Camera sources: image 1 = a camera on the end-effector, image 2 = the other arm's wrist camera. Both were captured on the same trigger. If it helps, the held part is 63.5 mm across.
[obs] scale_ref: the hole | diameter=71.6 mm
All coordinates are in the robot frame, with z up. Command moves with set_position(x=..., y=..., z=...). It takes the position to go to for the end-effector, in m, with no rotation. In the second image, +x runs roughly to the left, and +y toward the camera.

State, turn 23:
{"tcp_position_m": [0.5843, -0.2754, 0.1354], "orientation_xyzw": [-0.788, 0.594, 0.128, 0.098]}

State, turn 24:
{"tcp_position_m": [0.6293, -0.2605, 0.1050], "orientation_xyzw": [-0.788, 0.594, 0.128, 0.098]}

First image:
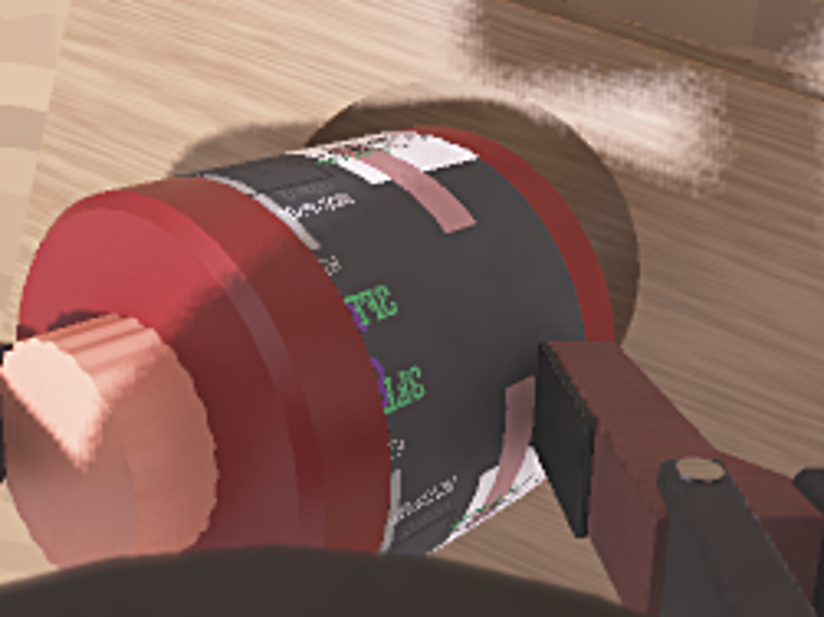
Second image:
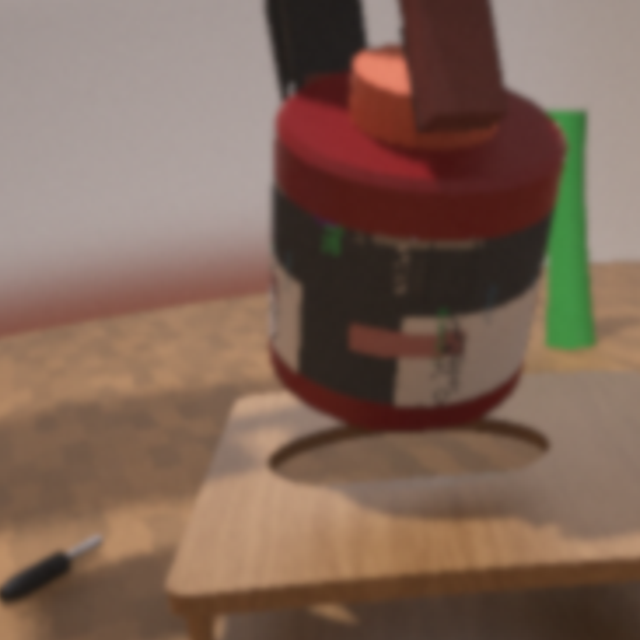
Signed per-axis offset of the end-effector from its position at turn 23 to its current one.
[0.0450, 0.0149, -0.0304]
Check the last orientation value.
[-0.788, 0.594, 0.128, 0.098]
